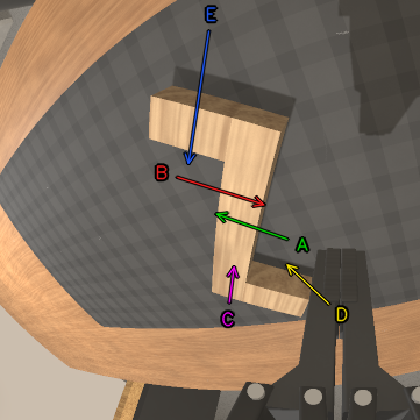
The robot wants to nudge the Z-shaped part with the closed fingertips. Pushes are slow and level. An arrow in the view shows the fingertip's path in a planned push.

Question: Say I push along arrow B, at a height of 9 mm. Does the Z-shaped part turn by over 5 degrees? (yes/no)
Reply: yes
